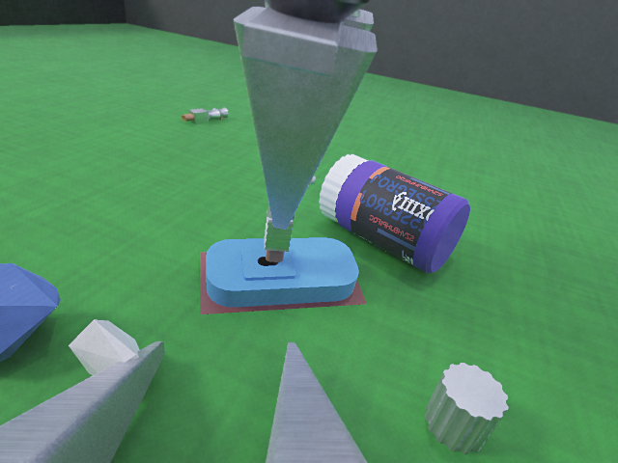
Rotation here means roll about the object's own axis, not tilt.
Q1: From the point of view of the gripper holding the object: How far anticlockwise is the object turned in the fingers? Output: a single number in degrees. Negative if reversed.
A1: +11
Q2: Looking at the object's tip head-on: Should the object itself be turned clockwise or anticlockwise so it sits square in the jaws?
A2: Anticlockwise
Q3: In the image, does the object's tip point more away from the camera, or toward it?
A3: Away
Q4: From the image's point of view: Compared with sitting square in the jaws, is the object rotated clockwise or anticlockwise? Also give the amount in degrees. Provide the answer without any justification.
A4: Anticlockwise, 11°
